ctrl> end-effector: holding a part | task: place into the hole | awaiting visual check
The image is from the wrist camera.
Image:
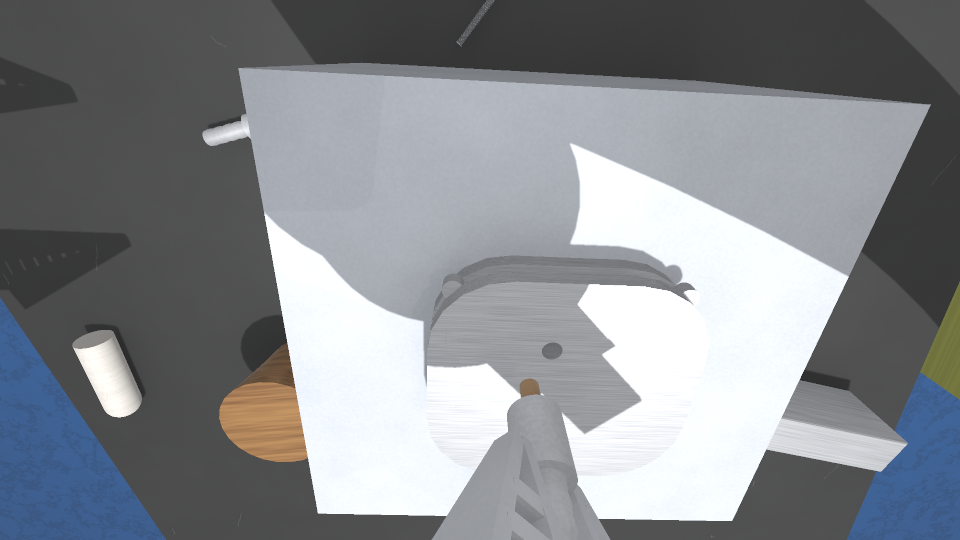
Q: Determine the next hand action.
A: Shift the part 0.0067 m to the right and 0.0010 m toward the viewer. Then push it straight in.
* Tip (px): [529, 385]
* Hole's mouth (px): [552, 351]
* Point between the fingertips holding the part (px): [538, 464]
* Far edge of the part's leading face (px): [530, 393]
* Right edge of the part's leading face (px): [538, 384]
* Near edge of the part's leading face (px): [527, 378]
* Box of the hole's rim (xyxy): [541, 342, 562, 359]
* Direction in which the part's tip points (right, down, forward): [-0.01, -0.44, 0.90]
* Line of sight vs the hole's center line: 38°
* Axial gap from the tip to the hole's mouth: 0.0088 m
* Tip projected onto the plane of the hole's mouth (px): [524, 360]
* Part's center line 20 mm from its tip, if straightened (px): [542, 464]
